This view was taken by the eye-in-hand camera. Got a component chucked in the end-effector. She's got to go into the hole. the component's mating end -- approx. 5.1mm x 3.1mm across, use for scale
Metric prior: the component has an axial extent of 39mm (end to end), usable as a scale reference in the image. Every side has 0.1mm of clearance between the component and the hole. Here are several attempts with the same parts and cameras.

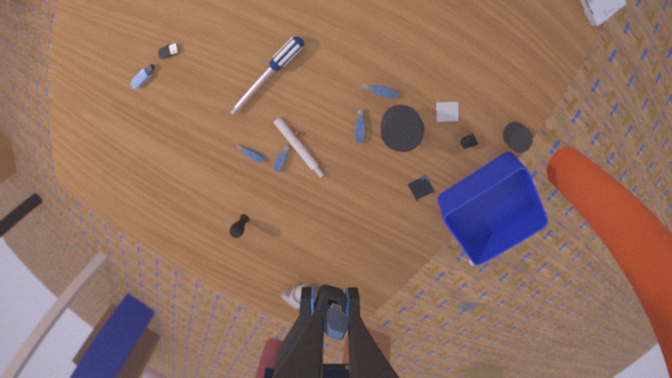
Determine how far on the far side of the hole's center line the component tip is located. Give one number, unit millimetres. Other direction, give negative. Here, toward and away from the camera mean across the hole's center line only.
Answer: -1.7

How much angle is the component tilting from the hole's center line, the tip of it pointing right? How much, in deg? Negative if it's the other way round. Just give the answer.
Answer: 6

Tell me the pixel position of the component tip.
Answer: (335, 306)

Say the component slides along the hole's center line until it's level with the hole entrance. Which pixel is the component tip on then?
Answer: (333, 299)

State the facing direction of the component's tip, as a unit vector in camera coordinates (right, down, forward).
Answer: [0.00, 0.11, 0.99]

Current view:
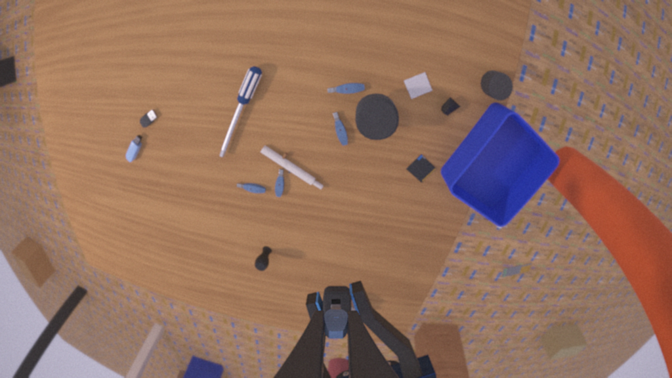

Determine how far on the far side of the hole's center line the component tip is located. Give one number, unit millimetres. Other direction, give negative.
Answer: 0.0

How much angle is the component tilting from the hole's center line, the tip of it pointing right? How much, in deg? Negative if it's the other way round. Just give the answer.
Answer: 0

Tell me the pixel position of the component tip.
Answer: (335, 306)

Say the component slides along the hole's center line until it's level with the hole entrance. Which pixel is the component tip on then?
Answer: (335, 301)

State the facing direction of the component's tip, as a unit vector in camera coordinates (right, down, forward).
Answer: [0.00, 0.11, 0.99]
